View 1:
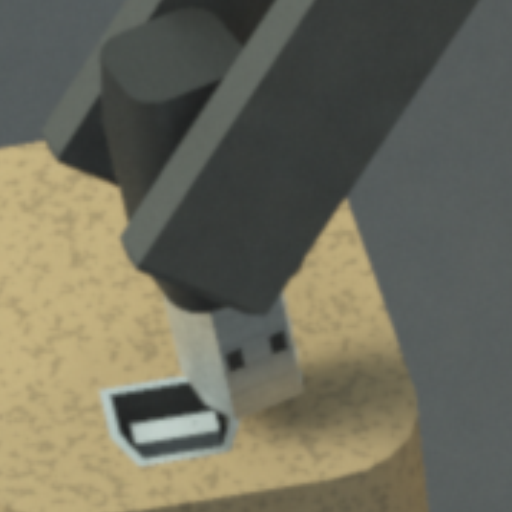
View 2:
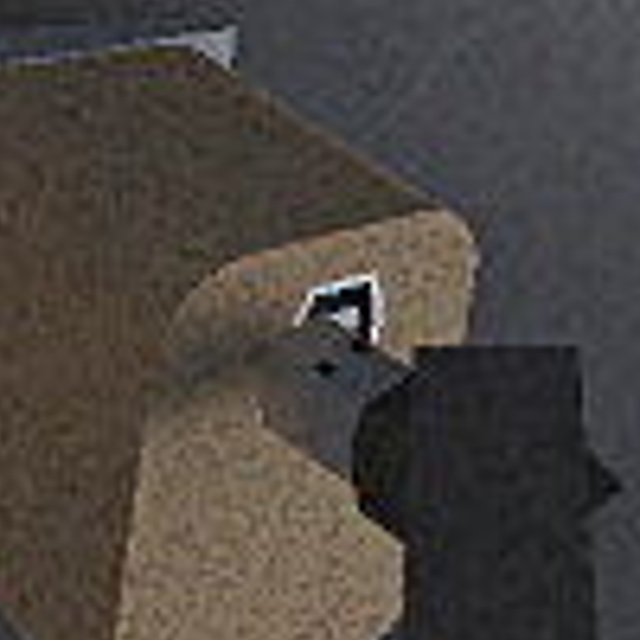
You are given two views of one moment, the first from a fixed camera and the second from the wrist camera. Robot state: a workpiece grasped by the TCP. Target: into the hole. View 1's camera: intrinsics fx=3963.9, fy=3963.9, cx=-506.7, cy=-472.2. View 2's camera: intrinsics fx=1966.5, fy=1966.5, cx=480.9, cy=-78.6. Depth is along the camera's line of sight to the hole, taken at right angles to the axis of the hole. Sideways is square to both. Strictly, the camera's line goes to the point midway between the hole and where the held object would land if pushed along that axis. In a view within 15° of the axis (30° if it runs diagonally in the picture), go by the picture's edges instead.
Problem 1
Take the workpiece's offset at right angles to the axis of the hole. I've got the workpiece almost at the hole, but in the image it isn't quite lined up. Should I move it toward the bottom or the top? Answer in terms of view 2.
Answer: top
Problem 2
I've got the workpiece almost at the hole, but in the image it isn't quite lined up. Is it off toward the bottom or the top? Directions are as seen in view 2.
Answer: bottom
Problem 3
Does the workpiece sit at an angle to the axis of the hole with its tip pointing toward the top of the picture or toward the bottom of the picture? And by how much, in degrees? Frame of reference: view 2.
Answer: Down, 3°
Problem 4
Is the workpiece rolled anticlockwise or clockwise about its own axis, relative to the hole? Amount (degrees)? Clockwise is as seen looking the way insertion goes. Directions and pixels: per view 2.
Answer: Anticlockwise, 14°
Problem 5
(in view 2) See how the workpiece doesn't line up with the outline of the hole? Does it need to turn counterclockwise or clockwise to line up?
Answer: clockwise
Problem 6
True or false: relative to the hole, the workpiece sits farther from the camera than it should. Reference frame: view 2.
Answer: False
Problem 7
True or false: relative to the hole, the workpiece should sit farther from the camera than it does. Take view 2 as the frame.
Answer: True
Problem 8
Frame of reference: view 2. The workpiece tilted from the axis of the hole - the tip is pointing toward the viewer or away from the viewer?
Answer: Toward
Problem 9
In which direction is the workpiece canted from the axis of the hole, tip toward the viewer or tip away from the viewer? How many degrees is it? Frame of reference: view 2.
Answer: Toward, 3°
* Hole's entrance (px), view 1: [173, 419]
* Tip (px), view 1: [249, 381]
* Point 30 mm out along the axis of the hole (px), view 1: [128, 100]
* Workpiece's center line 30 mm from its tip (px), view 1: [175, 67]
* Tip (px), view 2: [295, 361]
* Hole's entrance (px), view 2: [334, 330]
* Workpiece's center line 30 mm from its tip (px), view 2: [579, 552]
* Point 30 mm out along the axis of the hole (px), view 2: [590, 522]
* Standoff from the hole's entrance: 2.4 mm
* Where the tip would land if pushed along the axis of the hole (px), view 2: [276, 347]
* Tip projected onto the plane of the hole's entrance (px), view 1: [252, 405]
